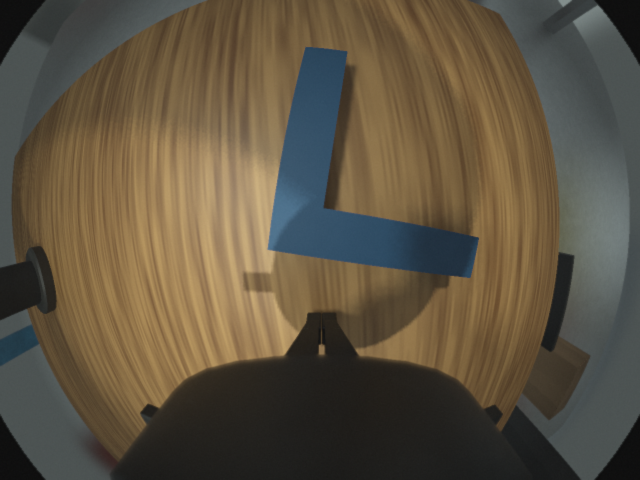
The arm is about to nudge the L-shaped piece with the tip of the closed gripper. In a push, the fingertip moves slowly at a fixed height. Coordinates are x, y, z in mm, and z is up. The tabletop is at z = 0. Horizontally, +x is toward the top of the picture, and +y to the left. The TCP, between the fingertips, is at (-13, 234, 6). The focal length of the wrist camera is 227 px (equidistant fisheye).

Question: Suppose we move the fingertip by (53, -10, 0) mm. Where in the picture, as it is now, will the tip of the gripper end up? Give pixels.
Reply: (341, 227)

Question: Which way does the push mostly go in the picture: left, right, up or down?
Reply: up

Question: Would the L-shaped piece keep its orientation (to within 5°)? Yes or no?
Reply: Yes

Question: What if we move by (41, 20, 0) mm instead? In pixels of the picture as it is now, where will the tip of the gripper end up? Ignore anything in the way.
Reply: (284, 249)

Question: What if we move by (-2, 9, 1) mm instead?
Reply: (306, 324)

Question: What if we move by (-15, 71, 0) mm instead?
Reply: (211, 334)

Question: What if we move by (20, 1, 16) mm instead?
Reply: (320, 297)

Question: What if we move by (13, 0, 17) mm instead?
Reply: (321, 313)

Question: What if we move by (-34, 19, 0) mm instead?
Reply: (291, 365)
